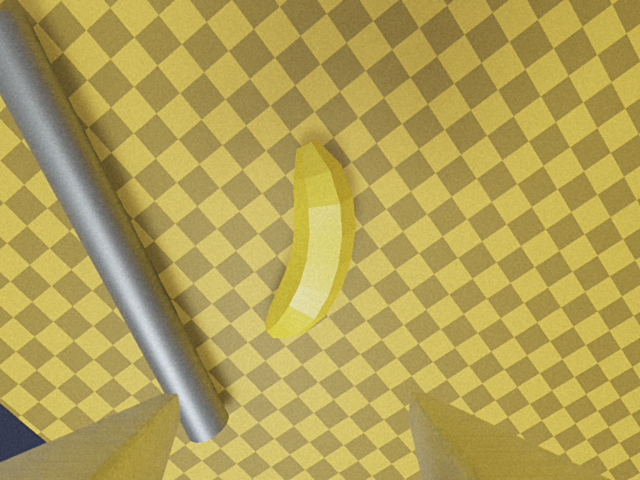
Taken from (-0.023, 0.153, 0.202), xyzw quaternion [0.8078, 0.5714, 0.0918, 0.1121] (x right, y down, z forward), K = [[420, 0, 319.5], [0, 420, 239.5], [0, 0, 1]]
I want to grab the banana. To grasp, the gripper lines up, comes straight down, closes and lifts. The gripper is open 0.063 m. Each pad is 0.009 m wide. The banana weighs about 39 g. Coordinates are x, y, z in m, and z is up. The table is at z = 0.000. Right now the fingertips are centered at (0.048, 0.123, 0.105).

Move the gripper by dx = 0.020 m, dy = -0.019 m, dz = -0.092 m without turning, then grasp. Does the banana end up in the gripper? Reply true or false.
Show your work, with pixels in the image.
Open fingertips: (216, 326) and (342, 326)
Their height above the table: 0.012 m
Way in: clear.
The fingers overlap it by 0.009 m from their tips.
They meet a corner or a slope.
That's too steep for friction to hold.
Answer: false

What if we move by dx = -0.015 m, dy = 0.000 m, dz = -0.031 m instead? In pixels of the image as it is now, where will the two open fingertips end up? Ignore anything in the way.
(188, 307) and (376, 308)

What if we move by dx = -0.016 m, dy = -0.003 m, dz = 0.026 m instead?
(95, 433) and (402, 431)

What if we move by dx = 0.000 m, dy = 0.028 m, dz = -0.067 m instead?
(289, 280) and (438, 280)
